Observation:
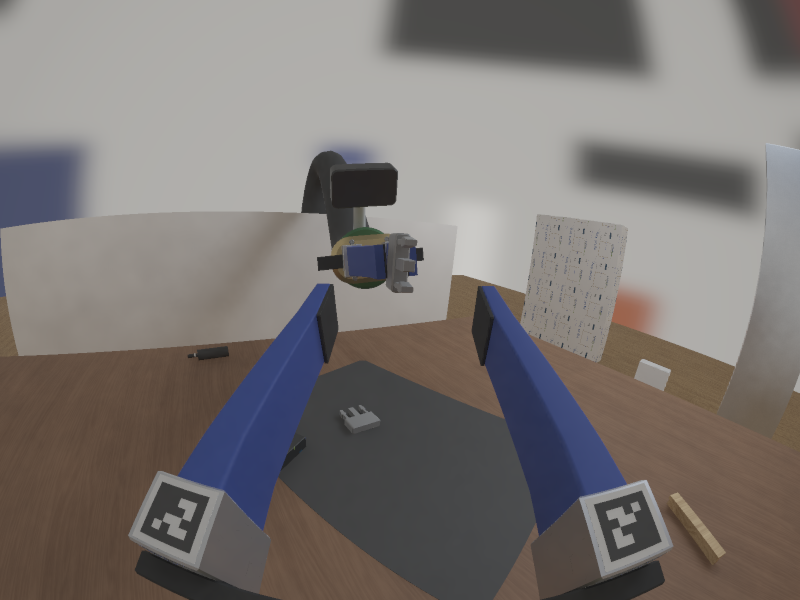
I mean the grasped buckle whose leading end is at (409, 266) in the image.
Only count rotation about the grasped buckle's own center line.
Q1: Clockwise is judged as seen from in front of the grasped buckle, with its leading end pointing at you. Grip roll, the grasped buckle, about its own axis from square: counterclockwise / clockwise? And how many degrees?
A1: 8 degrees clockwise

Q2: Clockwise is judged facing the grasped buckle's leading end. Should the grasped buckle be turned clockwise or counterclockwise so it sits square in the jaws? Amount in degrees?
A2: 8 degrees counterclockwise
